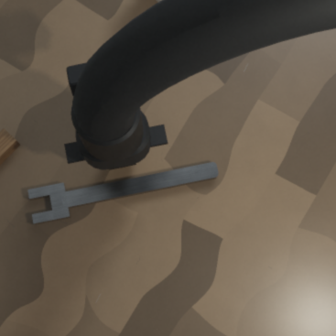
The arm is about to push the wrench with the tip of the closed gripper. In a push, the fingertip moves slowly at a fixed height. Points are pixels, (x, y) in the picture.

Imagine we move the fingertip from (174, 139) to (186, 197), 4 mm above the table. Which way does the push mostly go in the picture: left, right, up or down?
down

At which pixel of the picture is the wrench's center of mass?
(116, 190)

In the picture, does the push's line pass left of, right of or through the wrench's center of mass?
Right of it

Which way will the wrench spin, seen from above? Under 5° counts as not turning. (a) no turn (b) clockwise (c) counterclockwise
b
